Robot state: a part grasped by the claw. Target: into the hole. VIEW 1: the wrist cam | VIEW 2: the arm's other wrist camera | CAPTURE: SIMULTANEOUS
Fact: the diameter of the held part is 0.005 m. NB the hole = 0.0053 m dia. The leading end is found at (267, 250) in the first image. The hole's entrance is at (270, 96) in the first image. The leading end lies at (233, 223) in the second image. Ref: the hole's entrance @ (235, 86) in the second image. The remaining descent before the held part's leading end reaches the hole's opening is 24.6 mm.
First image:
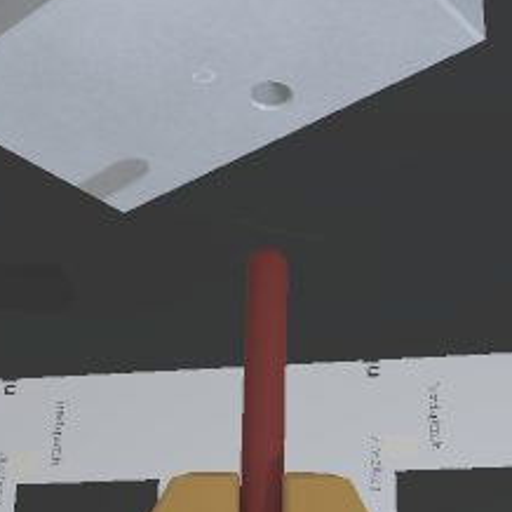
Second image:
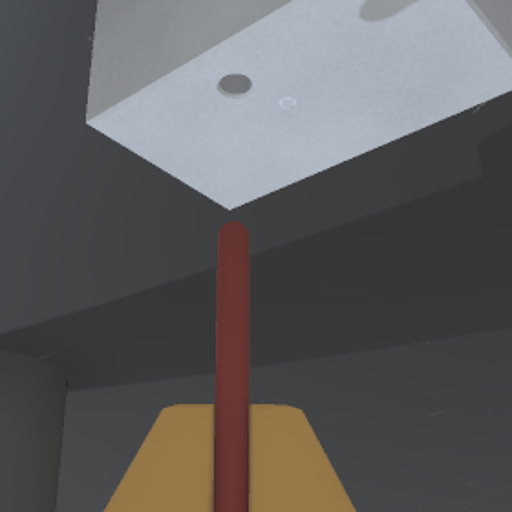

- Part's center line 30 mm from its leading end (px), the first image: (262, 483)
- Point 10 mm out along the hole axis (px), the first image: (269, 159)
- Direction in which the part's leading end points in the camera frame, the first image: [0.02, -0.93, 0.38]
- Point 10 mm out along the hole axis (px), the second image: (234, 137)
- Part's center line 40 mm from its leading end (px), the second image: (231, 477)
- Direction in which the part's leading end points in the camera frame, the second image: [0.01, -0.93, 0.38]
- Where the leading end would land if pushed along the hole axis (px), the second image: (236, 94)
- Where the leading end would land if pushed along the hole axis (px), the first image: (270, 86)
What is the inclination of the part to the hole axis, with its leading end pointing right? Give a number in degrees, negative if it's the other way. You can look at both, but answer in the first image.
0
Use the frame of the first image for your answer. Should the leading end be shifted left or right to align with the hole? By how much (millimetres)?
Right, 0.1 mm
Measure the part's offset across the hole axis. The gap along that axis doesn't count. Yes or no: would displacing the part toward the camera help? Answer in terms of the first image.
No
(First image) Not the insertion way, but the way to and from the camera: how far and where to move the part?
2.1 mm farther from the camera
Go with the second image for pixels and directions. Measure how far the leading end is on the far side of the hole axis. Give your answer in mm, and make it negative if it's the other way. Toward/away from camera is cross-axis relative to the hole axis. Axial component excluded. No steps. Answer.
2.1
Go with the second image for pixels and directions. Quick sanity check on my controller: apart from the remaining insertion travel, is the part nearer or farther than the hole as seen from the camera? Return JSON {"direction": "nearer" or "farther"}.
{"direction": "farther"}
